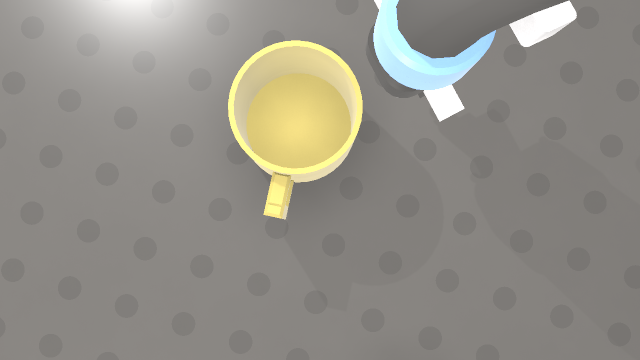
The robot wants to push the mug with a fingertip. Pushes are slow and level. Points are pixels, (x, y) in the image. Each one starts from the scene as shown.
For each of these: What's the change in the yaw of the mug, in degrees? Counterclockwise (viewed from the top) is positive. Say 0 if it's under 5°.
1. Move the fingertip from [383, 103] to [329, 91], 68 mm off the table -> 21
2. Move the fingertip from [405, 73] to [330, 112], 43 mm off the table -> 0
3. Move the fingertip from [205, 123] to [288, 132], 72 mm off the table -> 20
